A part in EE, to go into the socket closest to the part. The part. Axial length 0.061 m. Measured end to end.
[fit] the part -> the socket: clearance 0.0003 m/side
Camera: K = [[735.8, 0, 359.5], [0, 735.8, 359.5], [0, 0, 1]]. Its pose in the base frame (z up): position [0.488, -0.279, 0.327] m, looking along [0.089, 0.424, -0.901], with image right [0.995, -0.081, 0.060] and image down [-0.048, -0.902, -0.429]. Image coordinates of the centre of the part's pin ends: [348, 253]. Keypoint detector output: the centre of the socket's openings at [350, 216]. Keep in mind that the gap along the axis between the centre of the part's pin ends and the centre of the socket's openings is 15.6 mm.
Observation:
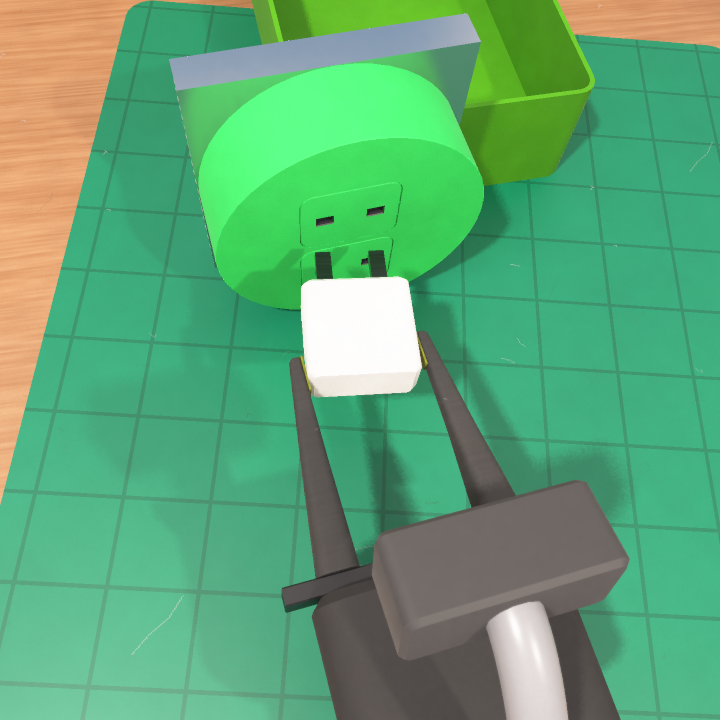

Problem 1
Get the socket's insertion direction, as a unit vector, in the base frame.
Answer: [-0.20, 0.98, 0.00]

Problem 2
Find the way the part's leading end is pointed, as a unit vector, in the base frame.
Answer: [-0.02, 1.00, -0.05]

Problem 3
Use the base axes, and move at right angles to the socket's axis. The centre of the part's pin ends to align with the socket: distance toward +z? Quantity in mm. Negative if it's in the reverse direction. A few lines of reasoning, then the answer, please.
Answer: Move to the right ≈ 5.4 mm, along [0.95, 0.19, 0.23]
Move further from the camera ≈ -2.0 mm, along [0.22, 0.04, -0.97]
z: 5.4 × 0.23 + -2.0 × -0.97 = 3.2 mm
So: 3.2

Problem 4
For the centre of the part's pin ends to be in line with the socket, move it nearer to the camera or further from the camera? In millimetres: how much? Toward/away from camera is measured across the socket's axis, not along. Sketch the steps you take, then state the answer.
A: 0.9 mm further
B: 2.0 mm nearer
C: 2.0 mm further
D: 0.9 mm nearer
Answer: Leading end at [348, 253], socket at [350, 216]
Gap along the axis ≈ 15.6 mm
Pushed straight in, it lands at [339, 223]
Its miss has a component of 2.7 px further from the camera
Scale that way ≈ 1.36 px/mm
Offset = 2.7 / 1.36 = 2.0 mm
So: B

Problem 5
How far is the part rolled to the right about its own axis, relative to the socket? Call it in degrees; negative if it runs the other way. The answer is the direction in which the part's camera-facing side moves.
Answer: 2

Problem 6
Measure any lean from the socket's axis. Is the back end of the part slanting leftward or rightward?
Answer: It slants leftward.

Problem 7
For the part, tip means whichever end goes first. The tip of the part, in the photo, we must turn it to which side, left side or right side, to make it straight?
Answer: left

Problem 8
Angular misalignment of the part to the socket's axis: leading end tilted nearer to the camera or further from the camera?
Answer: Further

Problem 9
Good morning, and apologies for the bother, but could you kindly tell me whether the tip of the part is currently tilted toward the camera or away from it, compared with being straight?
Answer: Away

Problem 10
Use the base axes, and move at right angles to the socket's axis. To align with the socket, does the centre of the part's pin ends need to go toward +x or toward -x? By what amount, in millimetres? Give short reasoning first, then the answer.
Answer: Move to the right ≈ 5.4 mm, along [0.95, 0.19, 0.23]
Move further from the camera ≈ -2.0 mm, along [0.22, 0.04, -0.97]
x: 5.4 × 0.95 + -2.0 × 0.22 = 4.7 mm
So: 4.7 mm +x

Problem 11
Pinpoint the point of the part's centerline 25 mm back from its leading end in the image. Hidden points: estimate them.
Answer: [354, 304]

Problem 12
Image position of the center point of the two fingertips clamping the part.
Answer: [358, 346]

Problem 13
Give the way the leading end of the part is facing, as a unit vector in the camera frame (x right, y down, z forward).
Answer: [-0.10, -0.88, 0.47]
